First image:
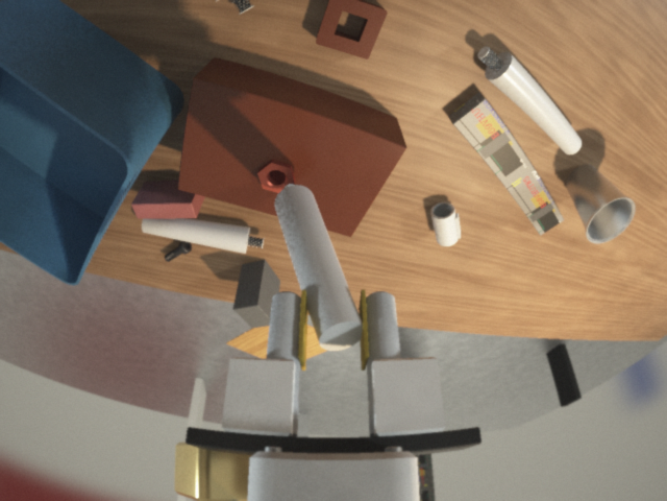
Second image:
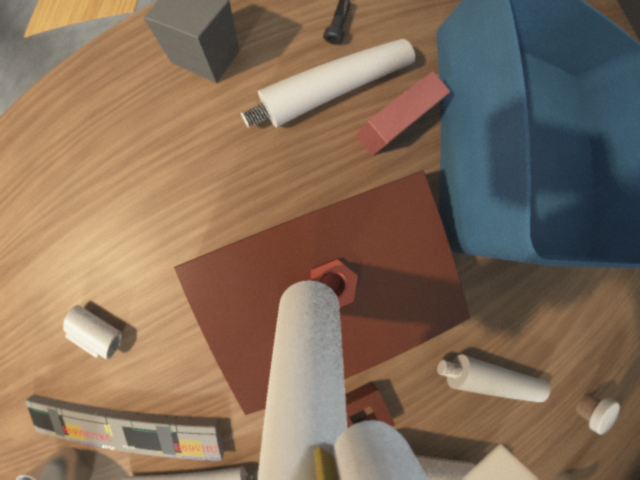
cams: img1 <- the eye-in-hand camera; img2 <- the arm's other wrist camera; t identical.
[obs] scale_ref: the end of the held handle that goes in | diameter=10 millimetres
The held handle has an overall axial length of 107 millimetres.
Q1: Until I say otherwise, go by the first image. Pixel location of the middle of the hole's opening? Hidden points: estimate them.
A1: (276, 178)

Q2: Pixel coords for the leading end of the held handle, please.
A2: (290, 191)

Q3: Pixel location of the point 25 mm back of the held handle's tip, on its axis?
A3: (298, 213)

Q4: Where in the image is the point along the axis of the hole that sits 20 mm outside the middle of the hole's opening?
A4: (271, 200)

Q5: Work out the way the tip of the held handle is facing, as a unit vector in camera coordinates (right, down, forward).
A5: [-0.27, -0.62, 0.74]

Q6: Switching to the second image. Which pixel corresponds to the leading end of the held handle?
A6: (310, 291)

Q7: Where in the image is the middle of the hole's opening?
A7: (333, 286)

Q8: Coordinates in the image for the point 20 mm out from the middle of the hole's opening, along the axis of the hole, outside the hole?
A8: (341, 295)

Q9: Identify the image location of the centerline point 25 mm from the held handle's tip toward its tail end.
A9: (308, 323)

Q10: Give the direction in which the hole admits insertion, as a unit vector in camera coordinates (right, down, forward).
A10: [-0.12, -0.03, 0.99]

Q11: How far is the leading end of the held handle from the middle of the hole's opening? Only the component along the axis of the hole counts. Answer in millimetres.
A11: 4 mm

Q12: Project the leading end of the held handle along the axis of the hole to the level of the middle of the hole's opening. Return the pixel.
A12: (309, 289)

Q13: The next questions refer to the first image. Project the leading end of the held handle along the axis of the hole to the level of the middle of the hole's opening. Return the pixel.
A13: (291, 186)

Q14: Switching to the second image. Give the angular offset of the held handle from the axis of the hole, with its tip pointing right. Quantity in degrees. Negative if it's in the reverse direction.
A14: 6

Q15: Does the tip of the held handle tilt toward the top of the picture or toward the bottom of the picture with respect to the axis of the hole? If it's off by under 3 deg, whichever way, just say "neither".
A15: Up

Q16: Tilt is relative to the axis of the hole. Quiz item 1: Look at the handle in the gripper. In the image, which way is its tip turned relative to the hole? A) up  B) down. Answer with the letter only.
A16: A

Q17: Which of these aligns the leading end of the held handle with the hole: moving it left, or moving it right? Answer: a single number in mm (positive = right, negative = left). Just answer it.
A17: 10

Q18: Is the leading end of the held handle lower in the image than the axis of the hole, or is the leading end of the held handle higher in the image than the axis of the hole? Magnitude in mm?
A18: 1 mm lower

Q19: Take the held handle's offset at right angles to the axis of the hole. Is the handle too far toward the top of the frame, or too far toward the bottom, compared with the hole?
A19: Too far toward the bottom

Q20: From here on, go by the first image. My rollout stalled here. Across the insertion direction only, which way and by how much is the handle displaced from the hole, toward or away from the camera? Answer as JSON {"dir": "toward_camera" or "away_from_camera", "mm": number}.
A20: {"dir": "away_from_camera", "mm": 4}

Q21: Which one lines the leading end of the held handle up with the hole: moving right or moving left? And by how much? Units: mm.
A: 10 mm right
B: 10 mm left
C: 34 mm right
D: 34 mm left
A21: B
